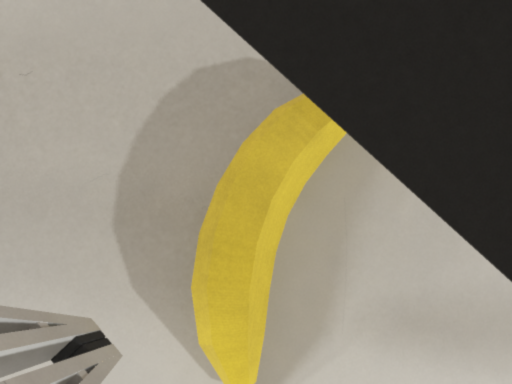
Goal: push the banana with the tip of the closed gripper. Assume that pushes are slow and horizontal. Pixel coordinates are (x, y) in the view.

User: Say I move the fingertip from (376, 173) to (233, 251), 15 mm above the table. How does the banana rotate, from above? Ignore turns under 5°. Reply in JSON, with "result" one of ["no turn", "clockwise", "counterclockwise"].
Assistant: {"result": "clockwise"}
